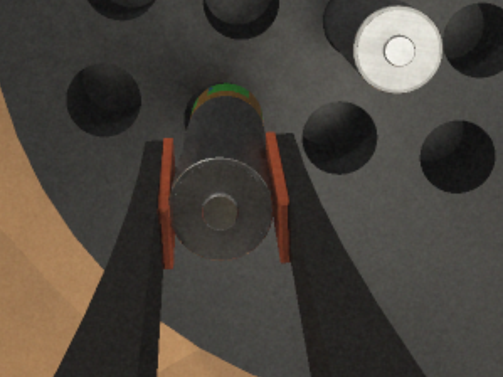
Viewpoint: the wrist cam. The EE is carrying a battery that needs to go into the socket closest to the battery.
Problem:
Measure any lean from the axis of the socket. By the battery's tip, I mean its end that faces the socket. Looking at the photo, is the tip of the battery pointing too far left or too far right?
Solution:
It's pointing too far right.

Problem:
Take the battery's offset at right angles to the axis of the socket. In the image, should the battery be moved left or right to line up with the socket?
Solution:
Left

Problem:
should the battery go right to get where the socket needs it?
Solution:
no

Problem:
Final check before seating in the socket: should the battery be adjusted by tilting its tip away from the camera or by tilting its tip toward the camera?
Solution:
It should be adjusted by tilting its tip 2° toward the camera.

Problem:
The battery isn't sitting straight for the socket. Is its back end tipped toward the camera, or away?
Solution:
Toward
